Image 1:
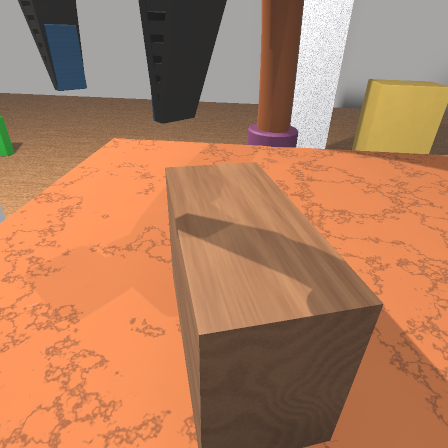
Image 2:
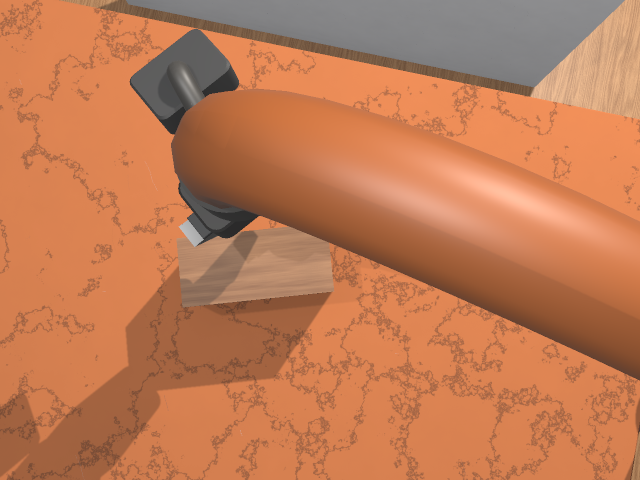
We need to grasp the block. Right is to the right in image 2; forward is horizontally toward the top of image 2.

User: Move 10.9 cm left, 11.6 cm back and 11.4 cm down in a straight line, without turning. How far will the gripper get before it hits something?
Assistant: About 9.0 cm
